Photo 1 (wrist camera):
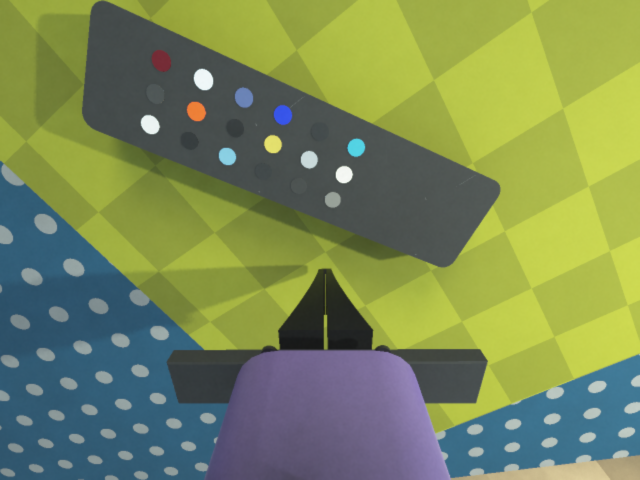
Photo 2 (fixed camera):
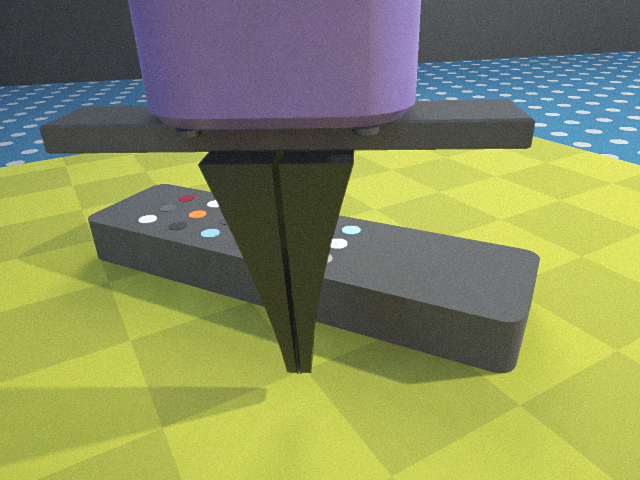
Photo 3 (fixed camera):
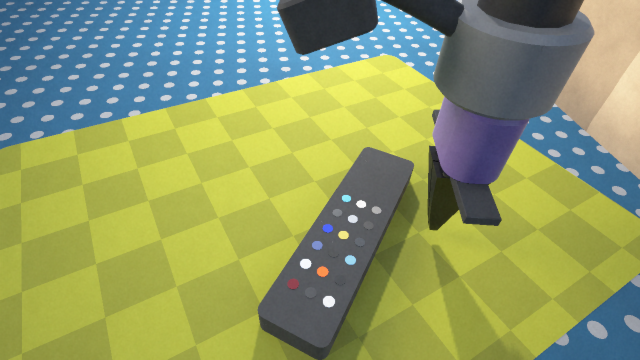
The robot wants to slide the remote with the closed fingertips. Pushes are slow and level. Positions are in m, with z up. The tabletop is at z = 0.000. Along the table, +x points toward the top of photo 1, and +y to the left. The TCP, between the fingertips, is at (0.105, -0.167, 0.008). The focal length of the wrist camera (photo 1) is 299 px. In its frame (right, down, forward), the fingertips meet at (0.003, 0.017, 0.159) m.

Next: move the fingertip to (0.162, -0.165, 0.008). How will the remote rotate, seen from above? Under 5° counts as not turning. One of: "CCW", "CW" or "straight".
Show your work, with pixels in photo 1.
The push goes from (325, 272) to (320, 161).
In photo 1, it goes mostly up.
The center of mass is at (301, 152).
The push's line passes right of the center of mass.
Pushing up, right of the center of mass, turns it counterclockwise.
Answer: CCW
